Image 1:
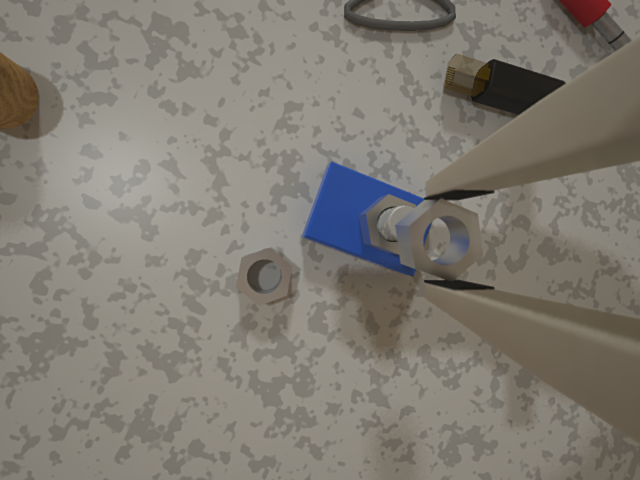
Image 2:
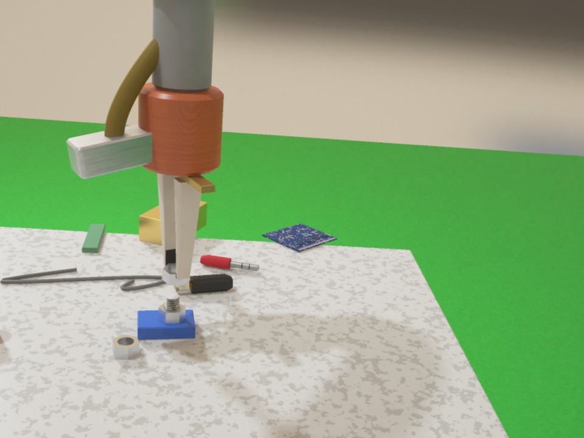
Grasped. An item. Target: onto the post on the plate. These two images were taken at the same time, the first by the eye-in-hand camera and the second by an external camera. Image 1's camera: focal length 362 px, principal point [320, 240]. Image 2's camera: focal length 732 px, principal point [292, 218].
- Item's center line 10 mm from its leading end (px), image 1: [446, 240]
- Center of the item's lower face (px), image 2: [175, 279]
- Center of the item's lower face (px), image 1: [429, 238]
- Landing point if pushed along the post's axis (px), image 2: [175, 298]
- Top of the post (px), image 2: [172, 295]
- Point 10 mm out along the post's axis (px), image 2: [172, 284]
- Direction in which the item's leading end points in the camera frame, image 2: [-0.11, 0.91, 0.39]
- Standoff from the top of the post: 16.6 mm
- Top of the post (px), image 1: [405, 223]
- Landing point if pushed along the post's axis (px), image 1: [406, 238]
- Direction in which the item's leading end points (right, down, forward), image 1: [-0.15, -0.06, 0.99]
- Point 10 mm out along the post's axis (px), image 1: [418, 221]
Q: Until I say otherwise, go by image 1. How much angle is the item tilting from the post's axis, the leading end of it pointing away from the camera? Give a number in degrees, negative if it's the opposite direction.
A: 1
